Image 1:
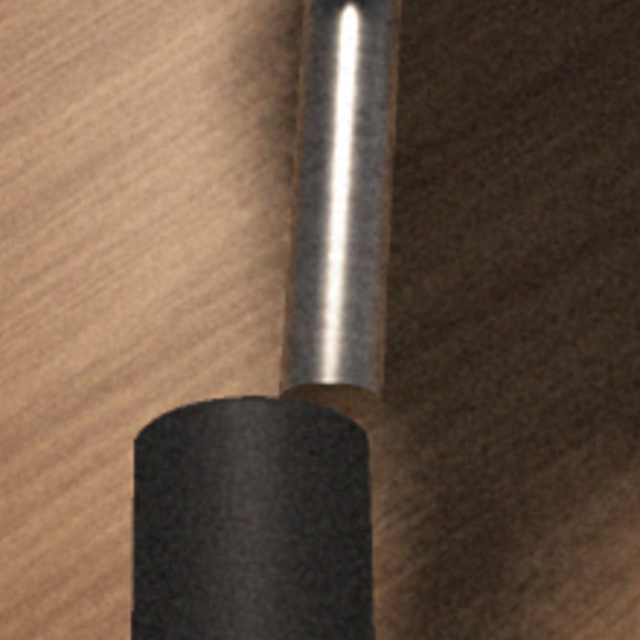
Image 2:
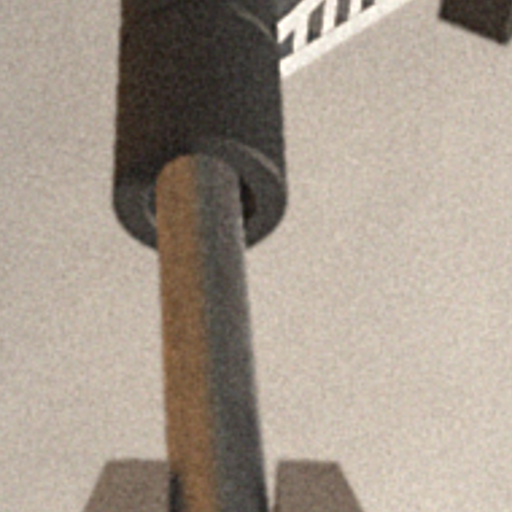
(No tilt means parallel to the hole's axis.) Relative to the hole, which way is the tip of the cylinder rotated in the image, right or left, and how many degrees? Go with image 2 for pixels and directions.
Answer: Left, 2.4 degrees
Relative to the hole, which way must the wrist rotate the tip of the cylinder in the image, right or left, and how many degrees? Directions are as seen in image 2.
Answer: Right, 2.4 degrees
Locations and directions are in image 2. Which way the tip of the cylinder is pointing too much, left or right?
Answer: It points too much to the left.
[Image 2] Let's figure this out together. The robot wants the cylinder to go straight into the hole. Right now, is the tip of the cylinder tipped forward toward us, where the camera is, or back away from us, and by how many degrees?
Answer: Back away from us, 4.0 degrees.
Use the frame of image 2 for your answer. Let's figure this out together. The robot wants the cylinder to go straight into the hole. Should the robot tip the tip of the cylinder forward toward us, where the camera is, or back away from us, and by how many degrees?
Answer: Forward toward us, 4.0 degrees.
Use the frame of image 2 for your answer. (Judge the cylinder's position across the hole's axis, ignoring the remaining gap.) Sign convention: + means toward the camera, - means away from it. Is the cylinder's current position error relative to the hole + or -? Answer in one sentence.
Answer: The error is +.
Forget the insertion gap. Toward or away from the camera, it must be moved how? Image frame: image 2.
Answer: Away from the camera
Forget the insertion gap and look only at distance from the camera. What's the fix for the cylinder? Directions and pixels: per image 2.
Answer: Move it away from the camera.
